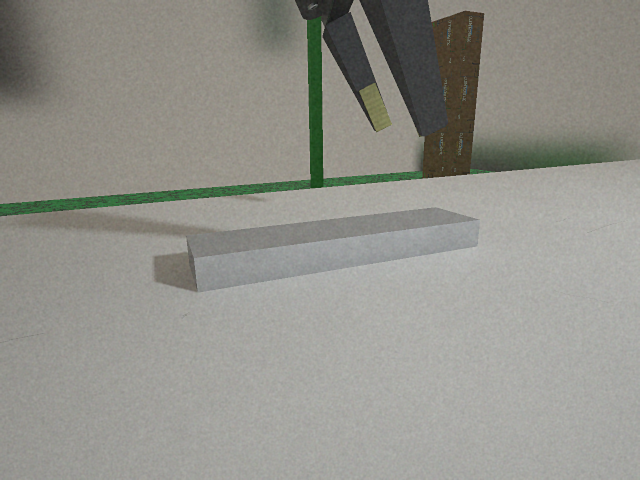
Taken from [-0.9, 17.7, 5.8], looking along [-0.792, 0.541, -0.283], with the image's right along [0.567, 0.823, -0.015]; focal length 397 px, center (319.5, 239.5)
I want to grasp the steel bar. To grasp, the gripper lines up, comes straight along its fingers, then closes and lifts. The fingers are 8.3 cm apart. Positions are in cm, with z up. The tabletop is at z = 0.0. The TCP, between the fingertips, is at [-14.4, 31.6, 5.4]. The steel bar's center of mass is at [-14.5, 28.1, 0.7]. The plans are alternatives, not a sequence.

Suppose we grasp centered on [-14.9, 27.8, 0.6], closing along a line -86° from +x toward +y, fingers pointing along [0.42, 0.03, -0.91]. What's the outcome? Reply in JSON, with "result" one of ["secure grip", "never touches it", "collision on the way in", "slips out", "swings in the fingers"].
{"result": "collision on the way in"}

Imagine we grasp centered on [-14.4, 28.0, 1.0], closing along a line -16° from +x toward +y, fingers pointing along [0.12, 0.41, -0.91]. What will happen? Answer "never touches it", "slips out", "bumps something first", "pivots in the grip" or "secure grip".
secure grip

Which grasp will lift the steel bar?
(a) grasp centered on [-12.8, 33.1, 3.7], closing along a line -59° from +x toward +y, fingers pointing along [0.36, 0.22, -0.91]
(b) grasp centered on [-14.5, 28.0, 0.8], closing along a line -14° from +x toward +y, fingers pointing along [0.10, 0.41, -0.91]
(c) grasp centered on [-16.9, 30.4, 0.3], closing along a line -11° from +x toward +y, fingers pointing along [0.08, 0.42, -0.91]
(b)
